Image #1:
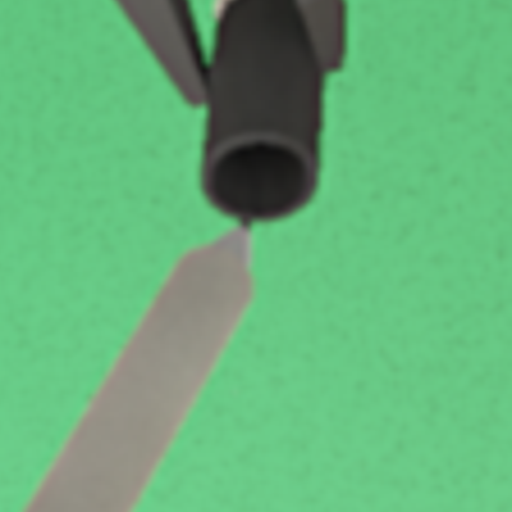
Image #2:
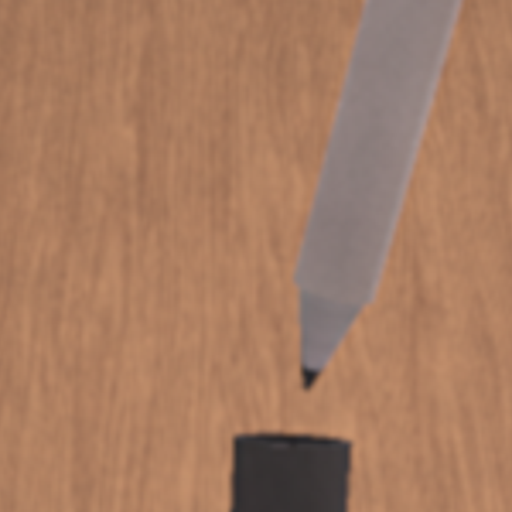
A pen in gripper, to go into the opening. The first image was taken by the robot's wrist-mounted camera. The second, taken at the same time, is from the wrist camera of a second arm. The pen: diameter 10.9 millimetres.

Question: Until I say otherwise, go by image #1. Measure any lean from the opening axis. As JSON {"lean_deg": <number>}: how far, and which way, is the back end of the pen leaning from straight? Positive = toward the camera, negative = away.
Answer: {"lean_deg": 10.2}
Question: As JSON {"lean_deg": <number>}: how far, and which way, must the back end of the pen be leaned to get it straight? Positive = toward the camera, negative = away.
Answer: {"lean_deg": -10.2}
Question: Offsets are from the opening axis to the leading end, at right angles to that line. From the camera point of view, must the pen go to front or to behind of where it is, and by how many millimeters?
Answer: To front, 1.4 mm
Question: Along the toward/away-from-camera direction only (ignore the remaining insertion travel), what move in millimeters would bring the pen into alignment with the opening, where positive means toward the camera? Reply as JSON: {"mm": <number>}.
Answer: {"mm": 1.4}
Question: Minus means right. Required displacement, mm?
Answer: -0.9 mm
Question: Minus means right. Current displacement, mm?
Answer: 0.9 mm
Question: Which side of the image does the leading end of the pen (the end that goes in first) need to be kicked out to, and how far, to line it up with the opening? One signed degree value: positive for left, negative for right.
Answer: 15.8°
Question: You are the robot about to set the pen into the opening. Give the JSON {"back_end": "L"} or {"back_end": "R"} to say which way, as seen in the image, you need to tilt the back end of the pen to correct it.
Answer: {"back_end": "R"}
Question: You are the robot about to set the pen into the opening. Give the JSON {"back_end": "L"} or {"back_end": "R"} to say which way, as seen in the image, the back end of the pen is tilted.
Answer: {"back_end": "L"}
